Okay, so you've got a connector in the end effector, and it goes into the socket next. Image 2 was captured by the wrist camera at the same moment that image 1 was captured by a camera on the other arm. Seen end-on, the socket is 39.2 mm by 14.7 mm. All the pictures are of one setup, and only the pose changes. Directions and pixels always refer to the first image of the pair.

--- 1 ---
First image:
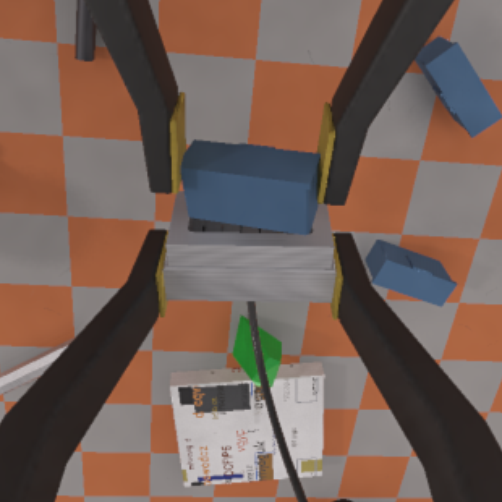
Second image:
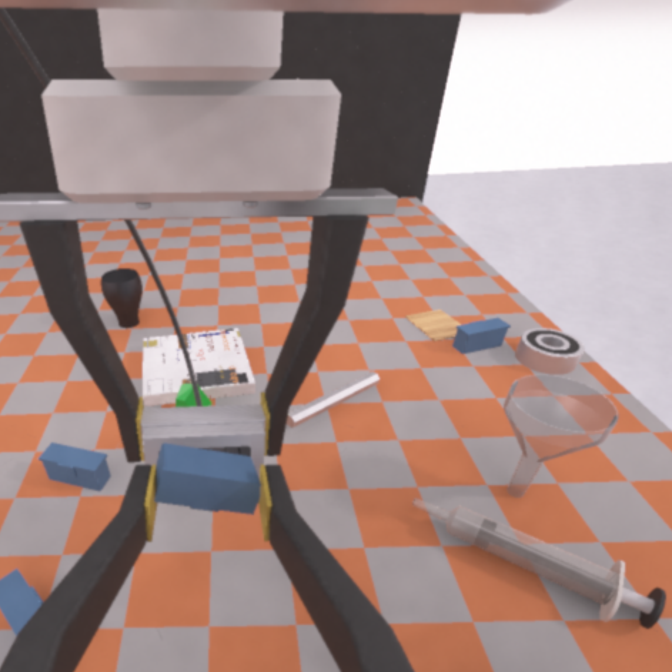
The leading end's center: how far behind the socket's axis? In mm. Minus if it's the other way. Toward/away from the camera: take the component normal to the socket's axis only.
-2.1

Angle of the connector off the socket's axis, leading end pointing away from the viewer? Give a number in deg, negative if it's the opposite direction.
0

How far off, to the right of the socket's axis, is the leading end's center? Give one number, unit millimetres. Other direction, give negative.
+0.7

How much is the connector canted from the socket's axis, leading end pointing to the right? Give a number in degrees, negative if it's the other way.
+5
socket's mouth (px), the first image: (250, 217)
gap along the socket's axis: 4.2 mm

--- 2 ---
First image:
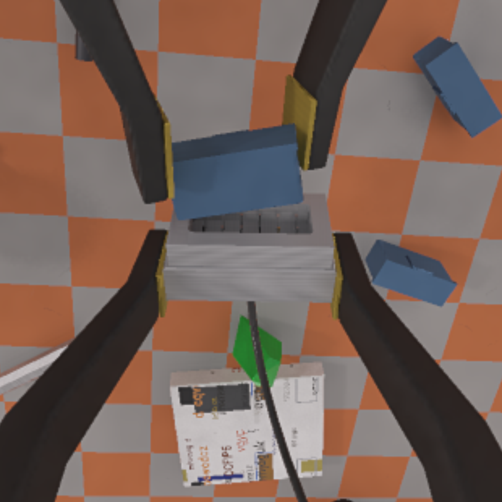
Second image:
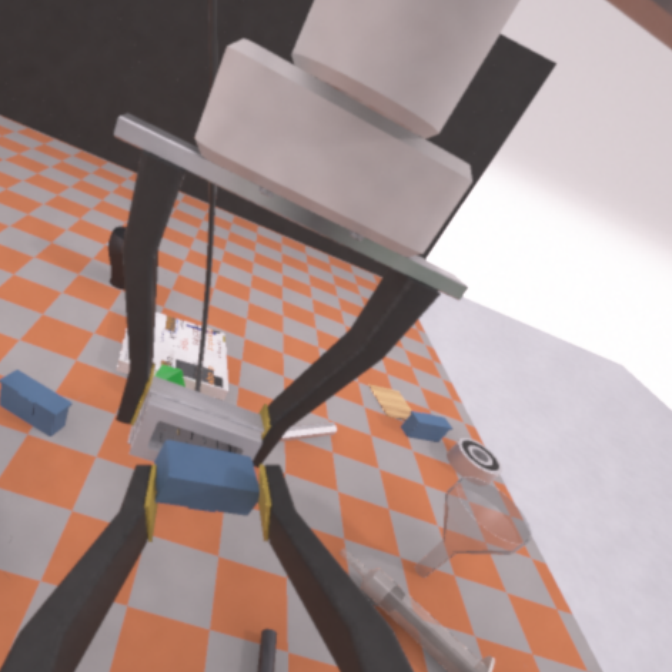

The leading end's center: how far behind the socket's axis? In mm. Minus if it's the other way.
-0.8

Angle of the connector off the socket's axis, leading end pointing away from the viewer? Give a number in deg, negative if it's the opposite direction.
-9

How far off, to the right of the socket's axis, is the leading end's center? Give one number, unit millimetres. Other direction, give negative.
-3.2

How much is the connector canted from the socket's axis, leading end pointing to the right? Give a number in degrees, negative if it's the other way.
+12
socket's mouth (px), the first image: (250, 217)
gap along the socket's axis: 7.6 mm

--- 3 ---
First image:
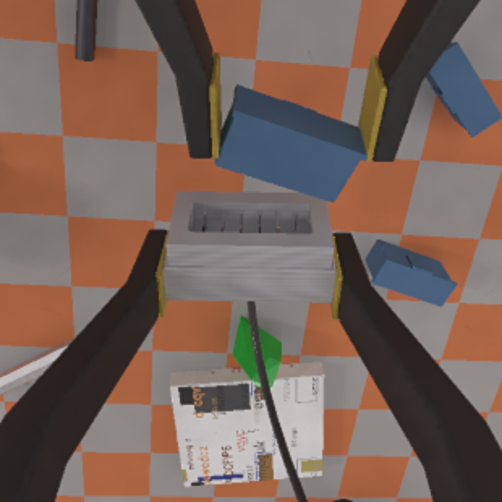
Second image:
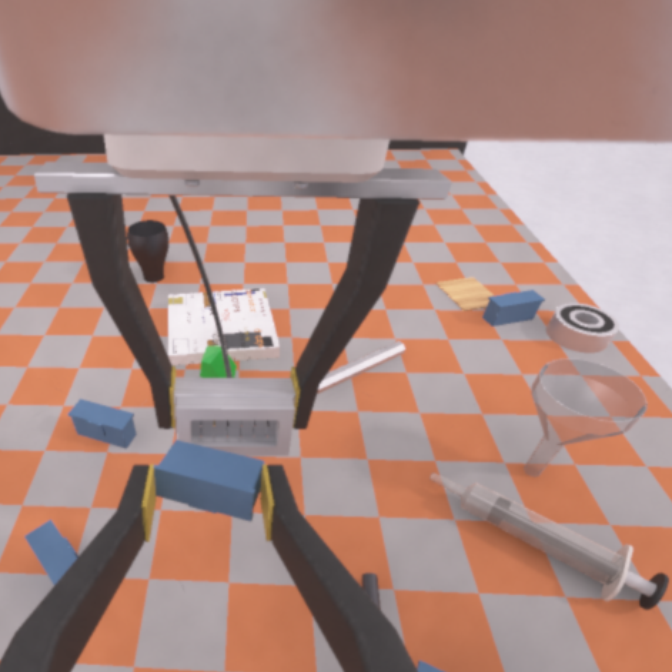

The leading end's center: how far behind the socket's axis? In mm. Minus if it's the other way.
+2.7

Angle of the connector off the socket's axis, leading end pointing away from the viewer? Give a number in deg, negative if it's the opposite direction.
0

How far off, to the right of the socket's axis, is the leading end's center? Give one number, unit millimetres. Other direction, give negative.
+7.3

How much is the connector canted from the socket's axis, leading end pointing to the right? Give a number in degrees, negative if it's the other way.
-20
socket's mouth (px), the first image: (250, 217)
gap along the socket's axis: 16.8 mm

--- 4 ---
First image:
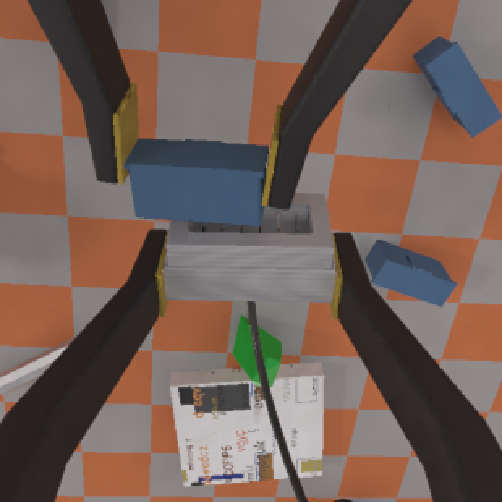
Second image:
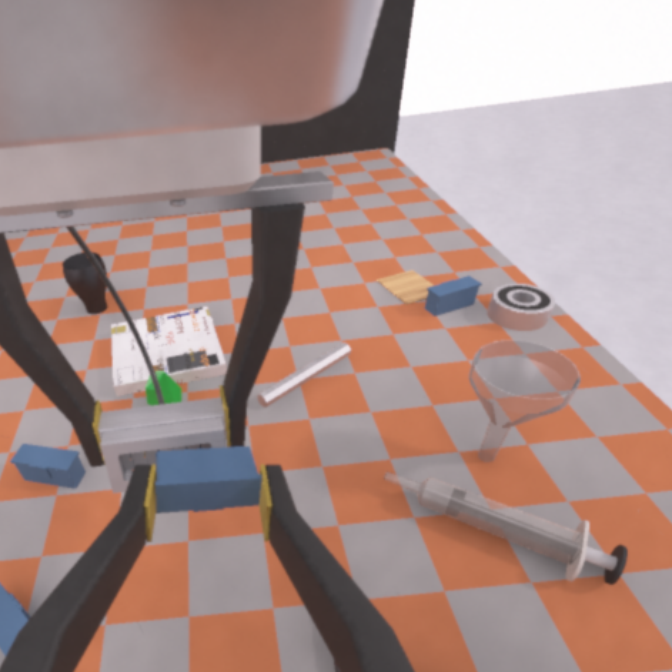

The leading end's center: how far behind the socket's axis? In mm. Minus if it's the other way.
-1.0

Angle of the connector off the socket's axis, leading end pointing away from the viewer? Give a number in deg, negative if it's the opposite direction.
-4

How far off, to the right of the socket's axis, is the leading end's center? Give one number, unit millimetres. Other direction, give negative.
-15.4

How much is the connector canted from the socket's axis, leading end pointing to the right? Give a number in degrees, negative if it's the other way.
+1
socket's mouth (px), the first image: (250, 217)
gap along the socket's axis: 5.0 mm

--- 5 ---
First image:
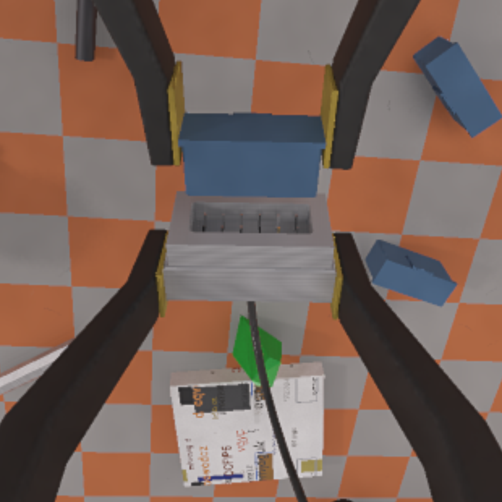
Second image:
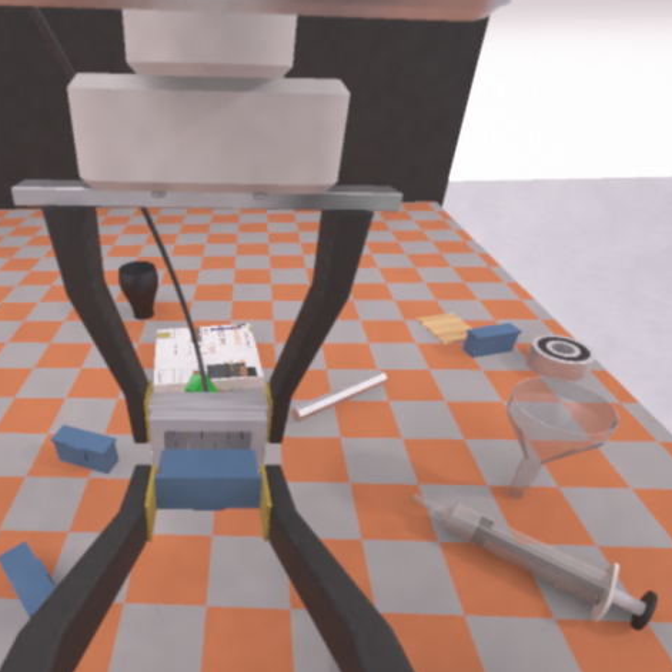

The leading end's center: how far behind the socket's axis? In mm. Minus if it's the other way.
0.0

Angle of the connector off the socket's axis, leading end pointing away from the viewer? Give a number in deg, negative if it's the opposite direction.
0

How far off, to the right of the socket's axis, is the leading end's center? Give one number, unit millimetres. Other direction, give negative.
0.0

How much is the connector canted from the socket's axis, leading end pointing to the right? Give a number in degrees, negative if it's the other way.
0
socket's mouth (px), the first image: (250, 217)
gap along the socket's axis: 14.0 mm

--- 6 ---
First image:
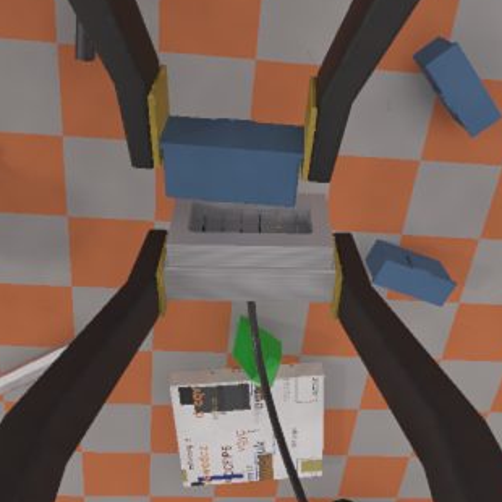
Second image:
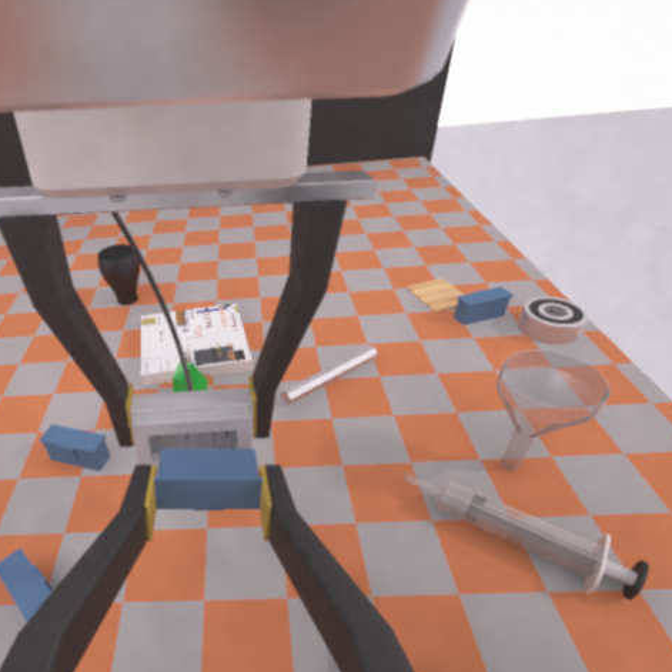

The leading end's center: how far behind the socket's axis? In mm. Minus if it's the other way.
-0.1

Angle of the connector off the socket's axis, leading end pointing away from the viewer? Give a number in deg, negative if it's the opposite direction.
0

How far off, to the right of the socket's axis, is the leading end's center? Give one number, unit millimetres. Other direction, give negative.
-5.9

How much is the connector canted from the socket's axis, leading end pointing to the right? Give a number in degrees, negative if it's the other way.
-2
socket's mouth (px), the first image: (250, 217)
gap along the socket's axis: 11.9 mm
